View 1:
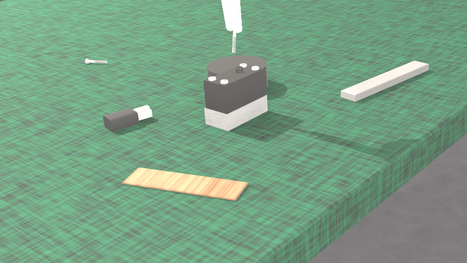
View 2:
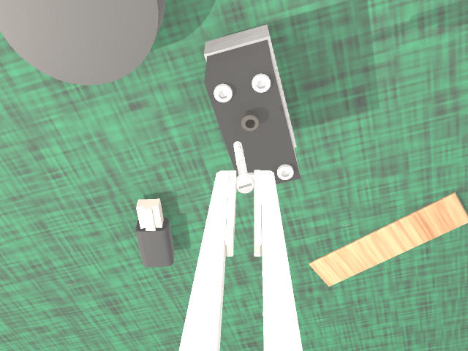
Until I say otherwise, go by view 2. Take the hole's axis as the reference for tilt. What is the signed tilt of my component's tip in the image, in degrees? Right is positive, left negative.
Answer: -4°
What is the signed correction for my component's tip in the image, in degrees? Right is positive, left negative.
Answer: 4°
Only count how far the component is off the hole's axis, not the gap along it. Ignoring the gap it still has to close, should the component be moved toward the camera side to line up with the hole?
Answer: Yes
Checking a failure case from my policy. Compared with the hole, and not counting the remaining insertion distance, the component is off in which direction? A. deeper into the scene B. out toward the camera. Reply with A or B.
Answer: A
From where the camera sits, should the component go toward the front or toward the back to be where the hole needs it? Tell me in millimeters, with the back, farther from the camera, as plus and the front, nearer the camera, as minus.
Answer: -1.0 mm
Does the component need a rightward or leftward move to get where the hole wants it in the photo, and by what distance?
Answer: Rightward, 4.9 mm
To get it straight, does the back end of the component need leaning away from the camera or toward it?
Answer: Away from the camera
